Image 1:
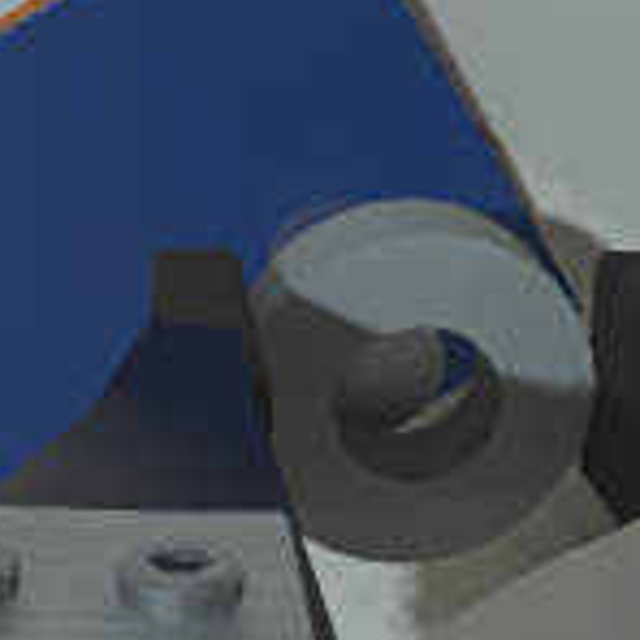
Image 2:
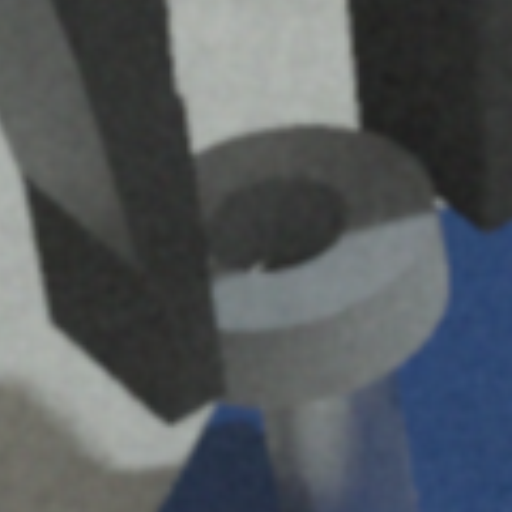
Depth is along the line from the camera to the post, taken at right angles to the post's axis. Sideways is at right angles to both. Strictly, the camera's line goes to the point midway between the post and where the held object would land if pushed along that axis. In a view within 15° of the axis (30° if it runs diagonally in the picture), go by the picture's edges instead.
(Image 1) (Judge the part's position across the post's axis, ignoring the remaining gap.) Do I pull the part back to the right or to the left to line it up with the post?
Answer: left
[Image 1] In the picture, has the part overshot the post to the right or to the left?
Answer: It has overshot to the right.
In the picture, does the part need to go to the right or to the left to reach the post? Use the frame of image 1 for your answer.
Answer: It needs to go to the left.
